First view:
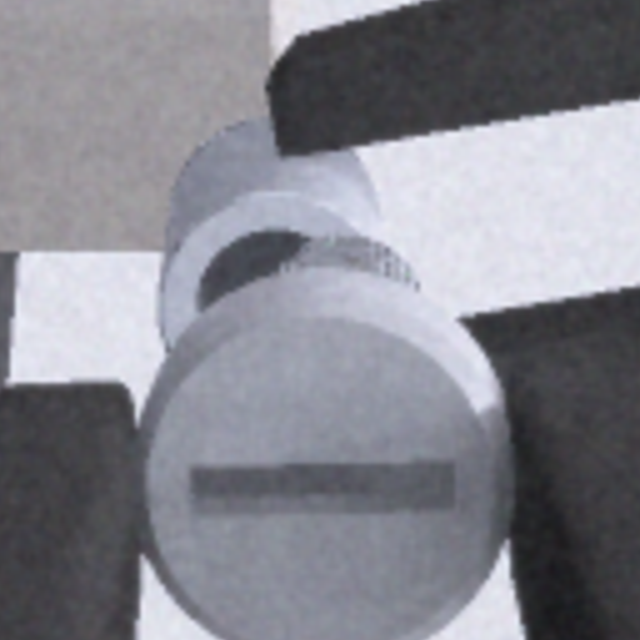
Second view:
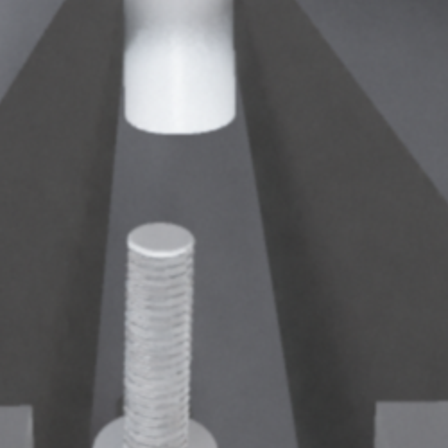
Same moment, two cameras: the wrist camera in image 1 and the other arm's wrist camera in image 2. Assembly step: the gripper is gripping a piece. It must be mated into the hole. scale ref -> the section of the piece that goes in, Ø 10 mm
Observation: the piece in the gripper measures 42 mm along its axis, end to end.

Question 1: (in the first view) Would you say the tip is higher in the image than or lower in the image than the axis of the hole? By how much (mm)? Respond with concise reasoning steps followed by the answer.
Tip at [345, 310], hole at [275, 309]
Gap along the axis ≈ 16.6 mm
Pushed straight in, it lands at [339, 249]
Its miss has a component of 59.3 px toward the top of the picture
Scale that way ≈ 14.64 px/mm
Offset = 59.3 / 14.64 = 4.1 mm
Answer: Higher, 4.1 mm

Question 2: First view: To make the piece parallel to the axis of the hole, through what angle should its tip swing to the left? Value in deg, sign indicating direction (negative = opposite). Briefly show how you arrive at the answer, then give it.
Tip at [345, 310]
30 mm back along its center line: [329, 427]
If it were straight, that would be at [360, 448]
The difference has a component of 31.1 px to the left
At about 19.03 px/mm, that's 31.1 / 19.03 = 1.6 mm
Its back end leans asin(1.6 / 30) = 3° that way, so its tip points to the right
Answer: +3

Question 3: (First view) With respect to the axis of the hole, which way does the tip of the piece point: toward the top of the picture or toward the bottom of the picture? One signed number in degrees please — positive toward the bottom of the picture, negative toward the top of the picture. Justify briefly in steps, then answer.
Tip at [345, 310]
30 mm back along its center line: [329, 427]
If it were straight, that would be at [360, 448]
The difference has a component of 20.9 px toward the top of the picture
At about 18.42 px/mm, that's 20.9 / 18.42 = 1.1 mm
Its back end leans asin(1.1 / 30) = 2° that way, so its tip points toward the bottom of the picture
Answer: +2
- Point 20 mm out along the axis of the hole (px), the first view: [277, 388]
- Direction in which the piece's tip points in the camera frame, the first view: [0.05, -0.24, 0.97]
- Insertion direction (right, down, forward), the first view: [-0.01, -0.27, 0.96]
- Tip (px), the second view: [161, 236]
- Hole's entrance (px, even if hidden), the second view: [180, 116]
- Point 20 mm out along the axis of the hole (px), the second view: [182, 244]
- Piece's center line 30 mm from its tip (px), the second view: [156, 418]
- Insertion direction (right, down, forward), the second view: [-0.02, -0.98, -0.19]
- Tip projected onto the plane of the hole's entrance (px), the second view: [158, 127]
